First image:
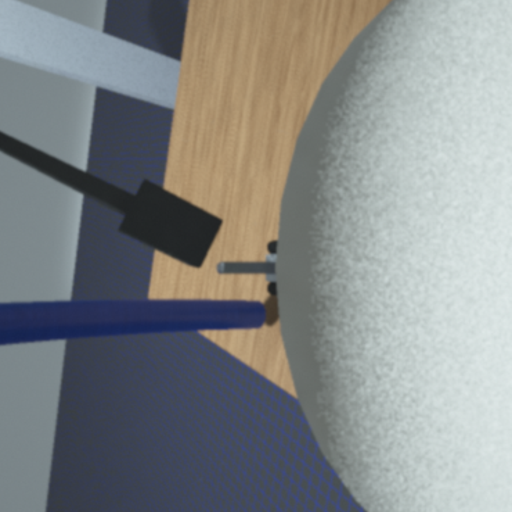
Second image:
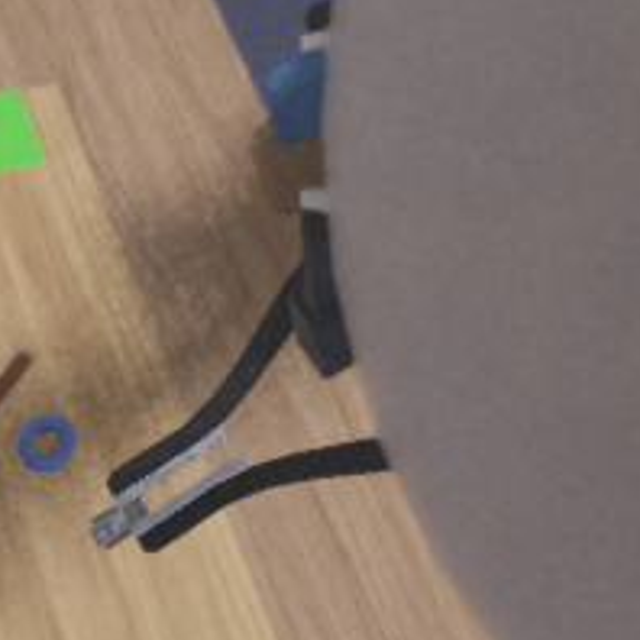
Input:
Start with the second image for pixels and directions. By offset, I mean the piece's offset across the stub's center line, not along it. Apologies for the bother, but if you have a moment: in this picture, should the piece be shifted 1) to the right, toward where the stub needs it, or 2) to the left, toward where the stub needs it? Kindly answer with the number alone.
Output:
2
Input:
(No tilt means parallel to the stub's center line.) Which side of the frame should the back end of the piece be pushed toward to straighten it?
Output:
Right
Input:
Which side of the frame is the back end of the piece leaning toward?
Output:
Left
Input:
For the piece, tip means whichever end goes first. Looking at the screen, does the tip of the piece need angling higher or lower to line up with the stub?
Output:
Higher
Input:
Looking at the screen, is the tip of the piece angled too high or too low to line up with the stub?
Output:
Too low
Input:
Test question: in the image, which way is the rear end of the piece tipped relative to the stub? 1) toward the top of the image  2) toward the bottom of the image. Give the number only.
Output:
1
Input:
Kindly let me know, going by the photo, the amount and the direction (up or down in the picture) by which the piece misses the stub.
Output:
Up, 31.9 mm
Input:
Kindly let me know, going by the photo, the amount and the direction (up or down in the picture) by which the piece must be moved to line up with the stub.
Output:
Down, 31.9 mm
